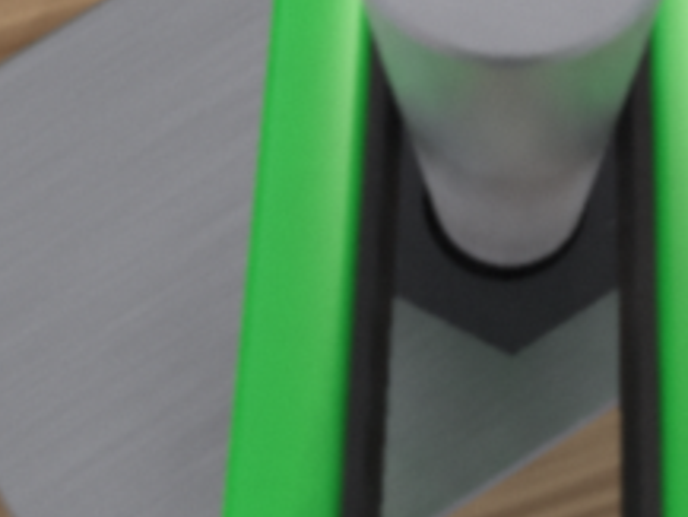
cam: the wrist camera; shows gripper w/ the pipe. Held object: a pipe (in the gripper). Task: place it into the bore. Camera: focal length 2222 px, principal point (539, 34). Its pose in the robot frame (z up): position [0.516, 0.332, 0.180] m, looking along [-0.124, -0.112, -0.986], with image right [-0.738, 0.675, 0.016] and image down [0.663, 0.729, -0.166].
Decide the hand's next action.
It's lined up and straight, so push it straight in.
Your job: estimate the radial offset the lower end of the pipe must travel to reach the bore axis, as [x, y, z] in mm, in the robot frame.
[0.4, 0.0, 0.0]
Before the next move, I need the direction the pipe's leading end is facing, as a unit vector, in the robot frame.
[0.00, 0.00, -1.00]
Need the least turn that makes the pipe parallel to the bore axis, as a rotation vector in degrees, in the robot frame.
[0, 0, 0]
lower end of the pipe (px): (509, 189)
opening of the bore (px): (505, 198)
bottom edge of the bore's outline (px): (504, 281)
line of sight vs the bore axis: 5°
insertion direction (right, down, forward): [-0.02, 0.17, 0.99]
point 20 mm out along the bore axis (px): (505, 166)
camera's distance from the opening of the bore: 15.0 cm
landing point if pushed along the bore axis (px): (509, 194)
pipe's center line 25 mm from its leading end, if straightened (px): (510, 145)
